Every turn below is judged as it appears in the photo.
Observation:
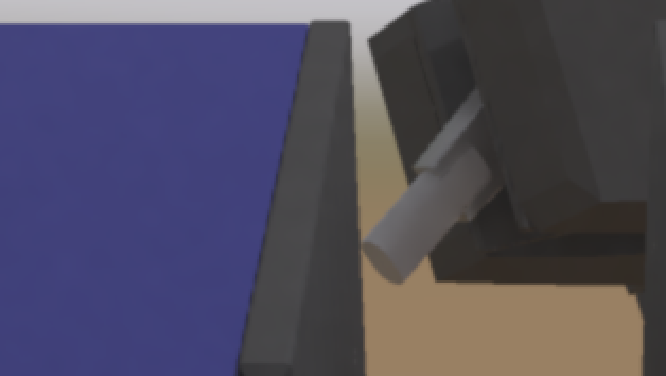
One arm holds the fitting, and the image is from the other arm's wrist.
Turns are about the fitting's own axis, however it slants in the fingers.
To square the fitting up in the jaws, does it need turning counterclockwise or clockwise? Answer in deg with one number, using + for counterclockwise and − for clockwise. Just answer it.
19
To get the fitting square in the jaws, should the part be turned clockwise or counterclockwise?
counterclockwise
